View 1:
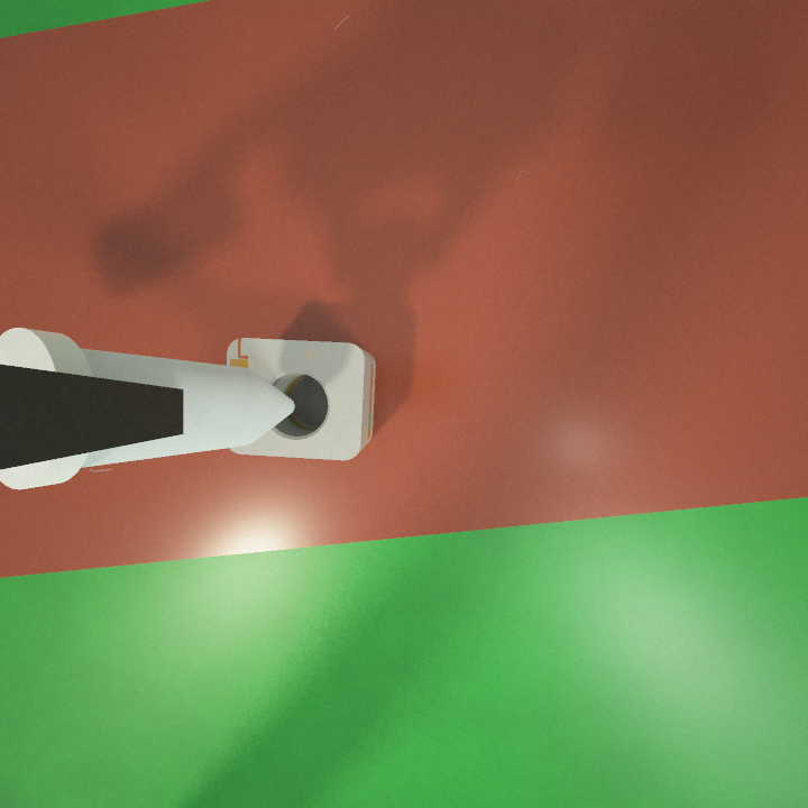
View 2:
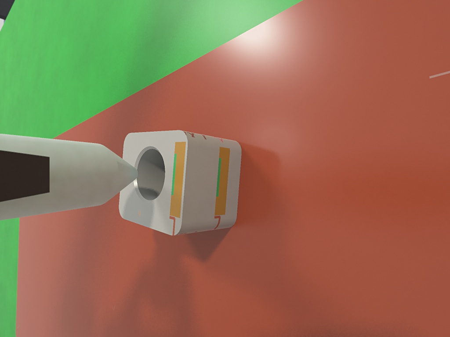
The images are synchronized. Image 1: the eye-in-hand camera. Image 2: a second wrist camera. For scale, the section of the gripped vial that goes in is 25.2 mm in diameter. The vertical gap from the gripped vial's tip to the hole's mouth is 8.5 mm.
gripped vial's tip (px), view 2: (132, 173)
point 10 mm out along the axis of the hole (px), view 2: (129, 173)
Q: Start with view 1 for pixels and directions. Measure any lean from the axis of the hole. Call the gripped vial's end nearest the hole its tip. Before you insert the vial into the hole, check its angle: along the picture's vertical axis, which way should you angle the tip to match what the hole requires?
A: Up
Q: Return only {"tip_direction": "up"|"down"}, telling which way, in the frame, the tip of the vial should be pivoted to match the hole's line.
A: {"tip_direction": "up"}
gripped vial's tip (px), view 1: (287, 406)
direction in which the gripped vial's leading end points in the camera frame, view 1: [0.38, 0.00, 0.92]
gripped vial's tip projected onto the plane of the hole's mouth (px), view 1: (295, 404)
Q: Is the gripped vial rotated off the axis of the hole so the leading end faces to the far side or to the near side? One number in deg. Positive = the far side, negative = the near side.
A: -19
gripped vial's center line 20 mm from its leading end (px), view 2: (99, 174)
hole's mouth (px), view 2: (148, 174)
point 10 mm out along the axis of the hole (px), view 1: (286, 406)
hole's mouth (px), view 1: (295, 404)
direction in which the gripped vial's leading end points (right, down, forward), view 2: [0.38, 0.00, 0.92]
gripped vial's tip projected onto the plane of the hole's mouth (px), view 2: (148, 174)
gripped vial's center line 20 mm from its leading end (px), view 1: (246, 406)
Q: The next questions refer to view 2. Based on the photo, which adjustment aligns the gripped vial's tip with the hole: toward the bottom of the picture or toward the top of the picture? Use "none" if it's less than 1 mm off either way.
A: none
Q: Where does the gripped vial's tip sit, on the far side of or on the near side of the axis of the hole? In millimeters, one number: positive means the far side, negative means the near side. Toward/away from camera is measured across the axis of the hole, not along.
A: 0.0
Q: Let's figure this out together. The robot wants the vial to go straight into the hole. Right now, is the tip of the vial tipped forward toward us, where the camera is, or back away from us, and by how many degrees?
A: Back away from us, 20 degrees.
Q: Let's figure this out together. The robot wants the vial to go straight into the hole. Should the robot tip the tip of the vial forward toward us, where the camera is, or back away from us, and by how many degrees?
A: Forward toward us, 20 degrees.
